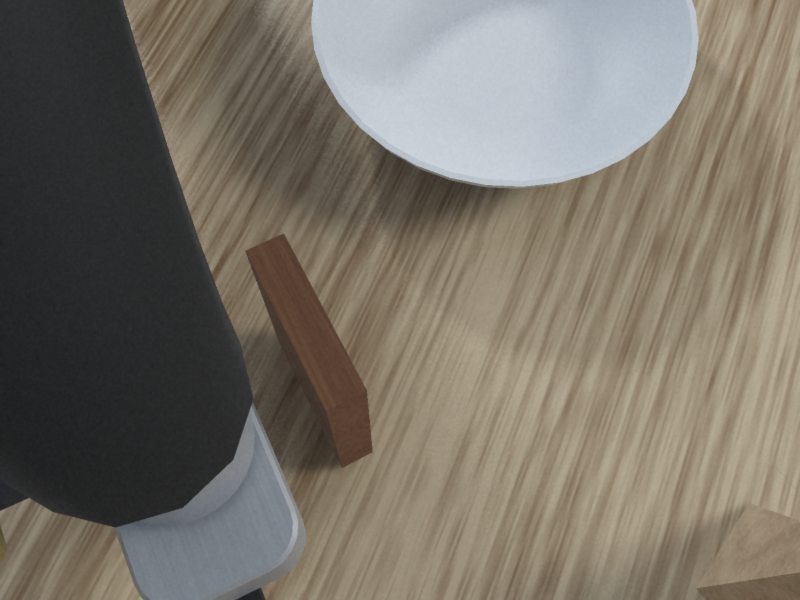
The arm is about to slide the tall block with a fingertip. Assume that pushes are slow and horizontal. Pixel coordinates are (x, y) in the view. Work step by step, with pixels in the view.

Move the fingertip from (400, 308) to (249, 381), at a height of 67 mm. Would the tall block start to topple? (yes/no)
Center of mass: (315, 362)
The push is 67 mm up, and the edge of the base is 8 mm past the center of mass.
Tipping takes table friction over about 0.1, and most tables have more.
Answer: yes
